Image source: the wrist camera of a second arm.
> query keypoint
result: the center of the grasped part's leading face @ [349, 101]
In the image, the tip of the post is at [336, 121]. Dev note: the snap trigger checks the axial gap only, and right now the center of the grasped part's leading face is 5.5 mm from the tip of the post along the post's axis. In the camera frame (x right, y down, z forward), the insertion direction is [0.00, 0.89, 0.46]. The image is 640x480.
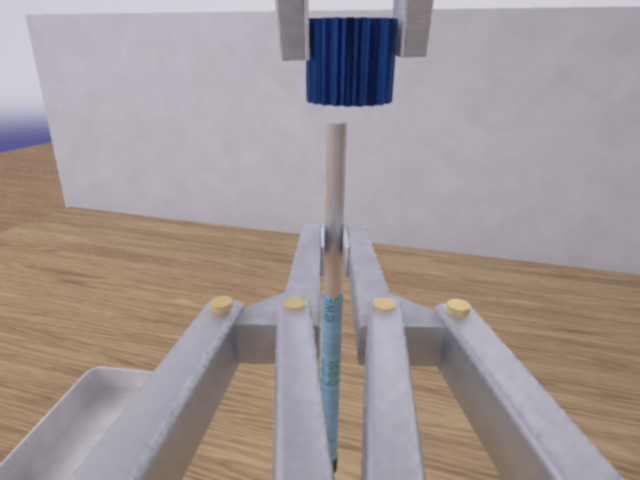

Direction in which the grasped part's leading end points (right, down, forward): [0.00, 0.91, 0.42]
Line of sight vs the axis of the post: 78 degrees
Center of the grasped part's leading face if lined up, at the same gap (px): [337, 101]
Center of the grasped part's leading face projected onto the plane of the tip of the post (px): [348, 121]
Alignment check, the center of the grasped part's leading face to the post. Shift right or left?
Left
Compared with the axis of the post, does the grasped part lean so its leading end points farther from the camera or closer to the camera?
Closer
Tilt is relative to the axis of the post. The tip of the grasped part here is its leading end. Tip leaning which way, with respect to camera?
Toward the camera.
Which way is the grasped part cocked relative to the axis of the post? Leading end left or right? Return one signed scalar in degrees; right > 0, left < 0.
0
